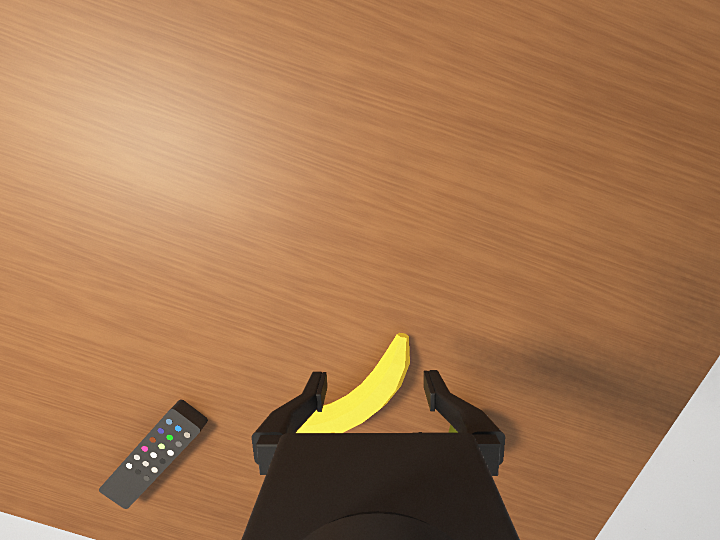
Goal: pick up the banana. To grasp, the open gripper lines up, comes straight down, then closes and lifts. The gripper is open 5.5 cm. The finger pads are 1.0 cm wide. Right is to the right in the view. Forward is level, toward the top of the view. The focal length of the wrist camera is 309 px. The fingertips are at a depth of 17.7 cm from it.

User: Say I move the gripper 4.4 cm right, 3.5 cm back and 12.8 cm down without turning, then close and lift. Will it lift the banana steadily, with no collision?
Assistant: No.

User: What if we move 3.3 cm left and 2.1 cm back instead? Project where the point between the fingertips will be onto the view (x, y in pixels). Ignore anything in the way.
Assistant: [319, 410]

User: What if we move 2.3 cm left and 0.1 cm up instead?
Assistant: [333, 379]

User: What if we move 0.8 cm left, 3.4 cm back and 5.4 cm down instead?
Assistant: [362, 378]

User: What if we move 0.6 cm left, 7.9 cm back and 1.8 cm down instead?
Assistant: [365, 467]
